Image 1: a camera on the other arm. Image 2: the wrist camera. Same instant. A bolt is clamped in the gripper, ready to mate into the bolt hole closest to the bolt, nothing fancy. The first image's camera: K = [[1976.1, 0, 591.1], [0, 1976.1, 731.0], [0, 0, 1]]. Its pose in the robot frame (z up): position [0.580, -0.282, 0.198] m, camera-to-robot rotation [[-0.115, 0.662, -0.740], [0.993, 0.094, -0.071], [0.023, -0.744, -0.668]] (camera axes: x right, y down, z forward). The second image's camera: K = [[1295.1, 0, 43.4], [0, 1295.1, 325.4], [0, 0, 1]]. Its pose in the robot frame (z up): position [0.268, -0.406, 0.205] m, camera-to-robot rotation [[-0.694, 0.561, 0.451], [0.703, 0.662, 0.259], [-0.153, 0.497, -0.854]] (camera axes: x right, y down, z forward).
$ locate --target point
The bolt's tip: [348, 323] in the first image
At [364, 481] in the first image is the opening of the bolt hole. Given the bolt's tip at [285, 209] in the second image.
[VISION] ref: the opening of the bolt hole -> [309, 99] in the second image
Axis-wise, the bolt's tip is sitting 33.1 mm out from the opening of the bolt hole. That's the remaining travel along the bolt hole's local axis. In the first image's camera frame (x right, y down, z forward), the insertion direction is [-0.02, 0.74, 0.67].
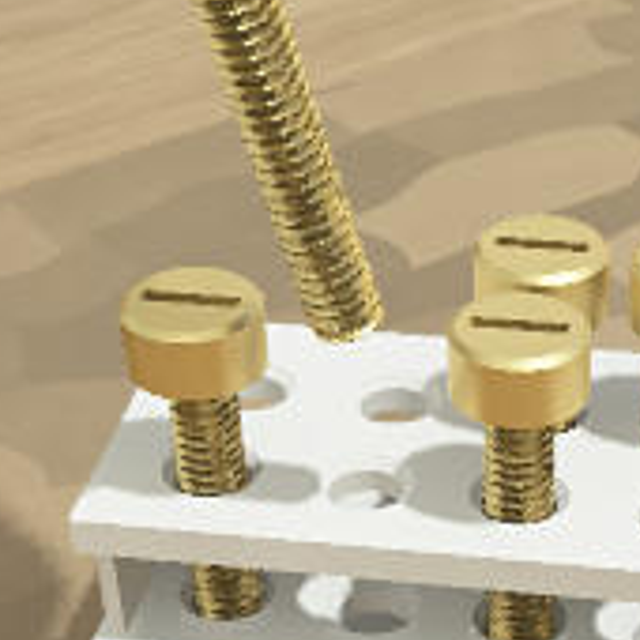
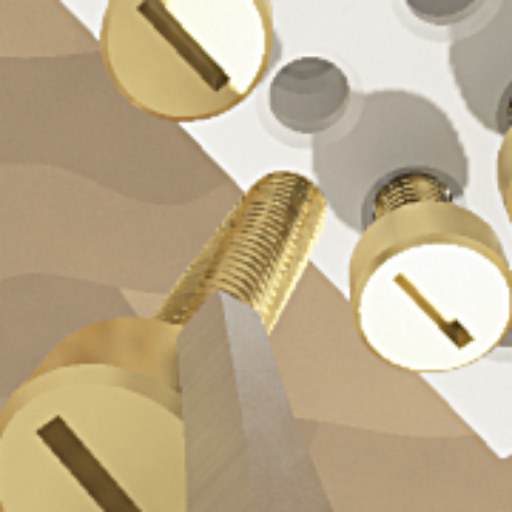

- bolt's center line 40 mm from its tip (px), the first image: [267, 85]
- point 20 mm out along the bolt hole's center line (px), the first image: [358, 378]
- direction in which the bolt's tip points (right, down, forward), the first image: [0.20, 0.70, 0.69]
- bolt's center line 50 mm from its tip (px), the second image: [194, 353]
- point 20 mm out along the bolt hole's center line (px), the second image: [312, 147]
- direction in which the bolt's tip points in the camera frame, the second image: [0.35, -0.38, 0.86]
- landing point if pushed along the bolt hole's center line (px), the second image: [284, 122]
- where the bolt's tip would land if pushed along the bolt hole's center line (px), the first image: [360, 499]
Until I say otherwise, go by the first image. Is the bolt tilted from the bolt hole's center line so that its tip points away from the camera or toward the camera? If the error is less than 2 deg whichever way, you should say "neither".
neither
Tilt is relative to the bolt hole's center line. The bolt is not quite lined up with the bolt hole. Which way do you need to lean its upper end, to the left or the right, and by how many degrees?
To the right, 13°
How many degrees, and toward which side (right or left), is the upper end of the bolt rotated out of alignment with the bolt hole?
13° to the left
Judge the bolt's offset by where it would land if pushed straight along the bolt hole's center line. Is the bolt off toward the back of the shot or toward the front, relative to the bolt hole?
Toward the front
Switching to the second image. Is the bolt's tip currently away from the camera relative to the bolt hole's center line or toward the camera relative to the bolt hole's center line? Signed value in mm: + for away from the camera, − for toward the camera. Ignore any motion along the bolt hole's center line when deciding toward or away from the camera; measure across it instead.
3.5
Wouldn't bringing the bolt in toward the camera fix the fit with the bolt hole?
Yes
